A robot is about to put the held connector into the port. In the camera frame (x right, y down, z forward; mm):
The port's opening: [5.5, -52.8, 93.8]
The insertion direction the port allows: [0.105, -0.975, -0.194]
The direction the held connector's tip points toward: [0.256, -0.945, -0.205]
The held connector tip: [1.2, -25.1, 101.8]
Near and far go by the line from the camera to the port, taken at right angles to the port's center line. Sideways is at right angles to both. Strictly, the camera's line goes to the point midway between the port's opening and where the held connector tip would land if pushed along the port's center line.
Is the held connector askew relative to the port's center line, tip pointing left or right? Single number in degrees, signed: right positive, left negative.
9
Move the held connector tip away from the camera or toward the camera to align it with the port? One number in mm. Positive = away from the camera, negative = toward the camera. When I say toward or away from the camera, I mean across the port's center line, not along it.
-2
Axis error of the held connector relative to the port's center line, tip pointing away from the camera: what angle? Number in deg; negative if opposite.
-1
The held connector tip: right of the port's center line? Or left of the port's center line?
Left
